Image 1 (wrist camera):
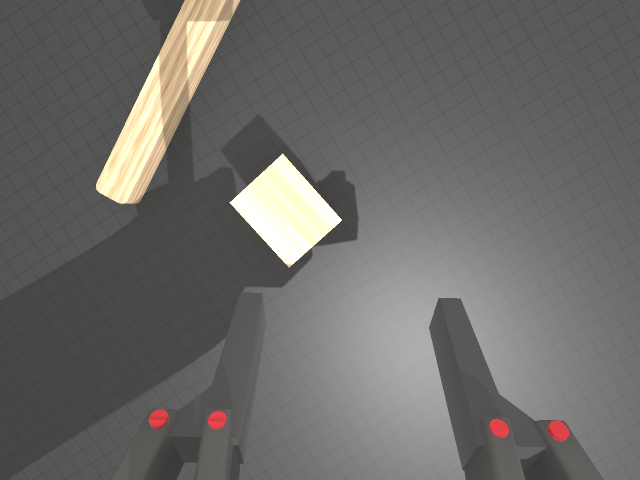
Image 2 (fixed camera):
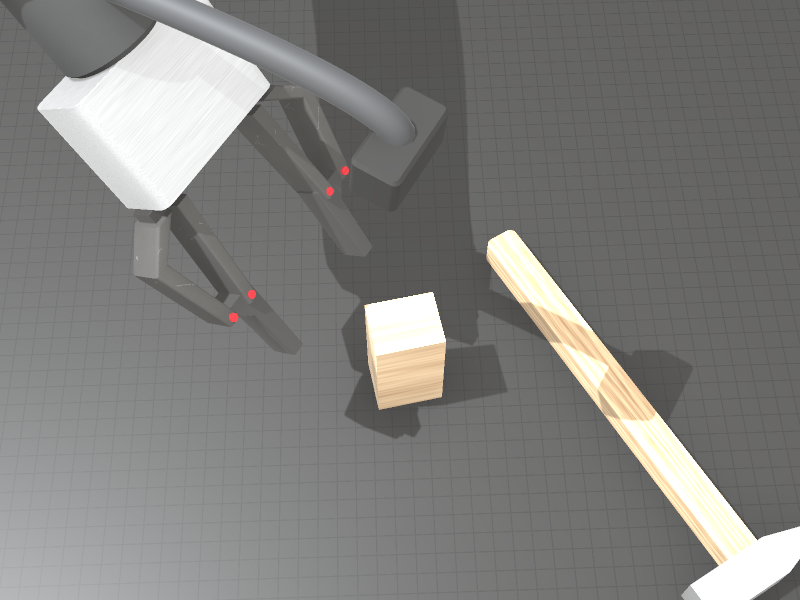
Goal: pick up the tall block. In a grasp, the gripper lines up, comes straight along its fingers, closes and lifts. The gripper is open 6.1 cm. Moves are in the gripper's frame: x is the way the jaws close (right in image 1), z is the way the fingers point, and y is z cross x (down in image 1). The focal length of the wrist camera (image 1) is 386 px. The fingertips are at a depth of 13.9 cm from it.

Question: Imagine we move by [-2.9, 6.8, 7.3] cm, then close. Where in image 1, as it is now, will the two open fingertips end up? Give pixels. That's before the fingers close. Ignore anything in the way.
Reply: [242, 285] and [340, 287]

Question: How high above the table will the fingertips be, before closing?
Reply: 2.0 cm

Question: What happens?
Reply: The fingers miss it, and close on air.
